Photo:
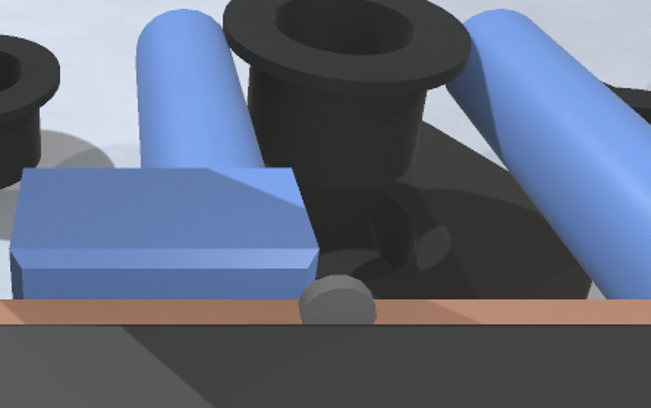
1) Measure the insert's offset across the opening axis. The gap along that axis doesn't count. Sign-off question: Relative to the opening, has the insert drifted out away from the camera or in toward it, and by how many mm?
Out away from the camera, 4.3 mm
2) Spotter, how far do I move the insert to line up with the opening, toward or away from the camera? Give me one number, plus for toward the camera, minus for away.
+4.3 mm
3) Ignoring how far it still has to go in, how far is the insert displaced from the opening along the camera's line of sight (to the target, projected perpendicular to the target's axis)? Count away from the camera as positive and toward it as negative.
+4.3 mm
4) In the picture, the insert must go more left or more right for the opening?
More right
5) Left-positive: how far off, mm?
1.6 mm
